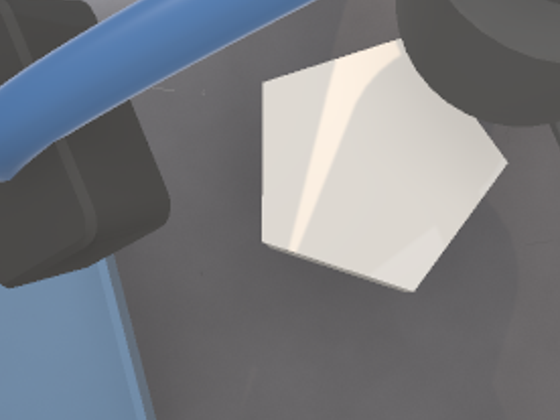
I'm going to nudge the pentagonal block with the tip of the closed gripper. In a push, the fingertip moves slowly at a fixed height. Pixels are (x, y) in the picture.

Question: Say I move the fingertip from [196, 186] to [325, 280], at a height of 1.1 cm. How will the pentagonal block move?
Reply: It slides, and turns counterclockwise by about 35° (seen from above).
